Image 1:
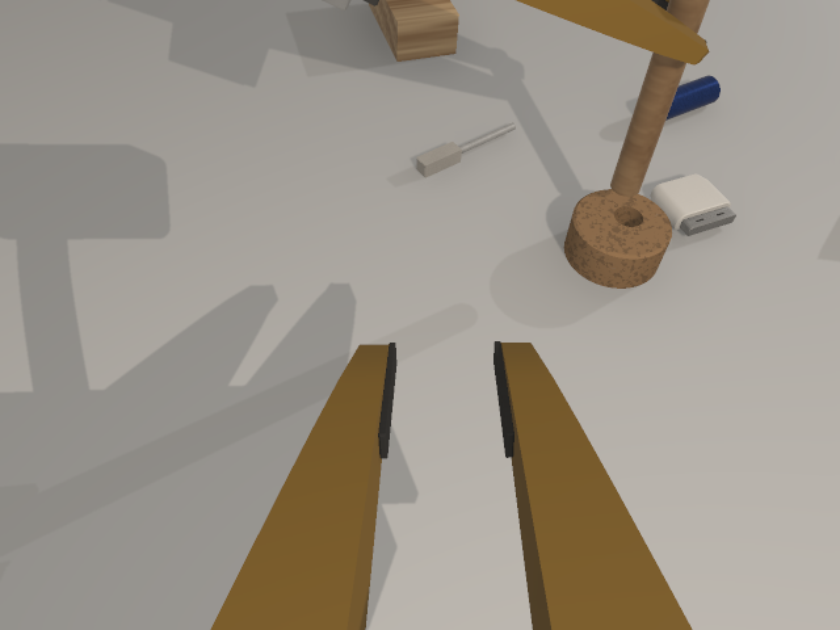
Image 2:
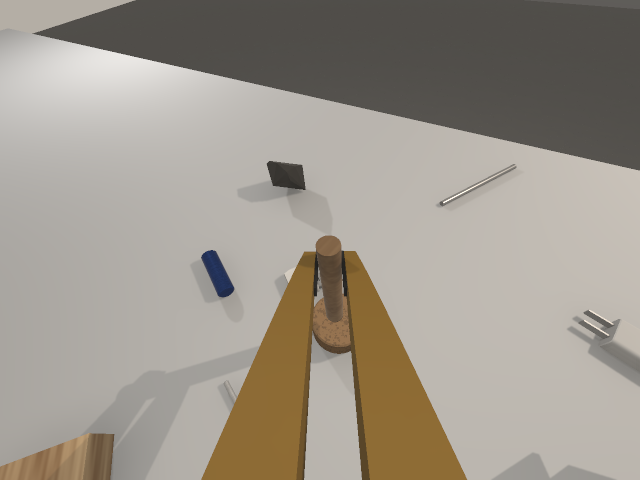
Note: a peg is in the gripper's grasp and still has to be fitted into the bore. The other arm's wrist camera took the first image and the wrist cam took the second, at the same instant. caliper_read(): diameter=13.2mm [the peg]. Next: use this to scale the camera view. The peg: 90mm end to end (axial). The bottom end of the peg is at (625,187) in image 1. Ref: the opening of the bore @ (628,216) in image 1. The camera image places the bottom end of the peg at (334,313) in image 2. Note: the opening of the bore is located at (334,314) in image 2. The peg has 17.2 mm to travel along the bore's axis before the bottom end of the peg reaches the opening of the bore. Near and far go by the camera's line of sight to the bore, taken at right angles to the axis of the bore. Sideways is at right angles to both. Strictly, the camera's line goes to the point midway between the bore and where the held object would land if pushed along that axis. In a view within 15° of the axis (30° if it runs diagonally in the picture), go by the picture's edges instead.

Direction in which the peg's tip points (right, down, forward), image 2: [0.08, 0.60, 0.79]

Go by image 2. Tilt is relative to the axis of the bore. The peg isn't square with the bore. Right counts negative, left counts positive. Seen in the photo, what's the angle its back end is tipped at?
2°

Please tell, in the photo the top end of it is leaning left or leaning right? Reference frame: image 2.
left

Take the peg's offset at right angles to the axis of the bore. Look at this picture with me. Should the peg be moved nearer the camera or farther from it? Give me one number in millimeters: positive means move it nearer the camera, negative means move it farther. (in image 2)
-6 mm
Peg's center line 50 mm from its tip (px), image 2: (331,282)
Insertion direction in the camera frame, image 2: [0.04, 0.60, 0.80]
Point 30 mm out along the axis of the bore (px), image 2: (335,299)
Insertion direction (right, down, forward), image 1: [-0.03, 0.62, 0.79]
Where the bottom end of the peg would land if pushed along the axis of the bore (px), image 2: (334,321)
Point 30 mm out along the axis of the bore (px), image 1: (647,166)
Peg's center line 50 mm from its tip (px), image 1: (659,86)
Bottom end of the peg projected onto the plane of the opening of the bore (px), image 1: (615,215)
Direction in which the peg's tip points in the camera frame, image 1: [-0.05, 0.65, 0.76]

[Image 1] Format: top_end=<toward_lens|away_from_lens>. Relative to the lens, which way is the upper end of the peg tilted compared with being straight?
top_end=away_from_lens
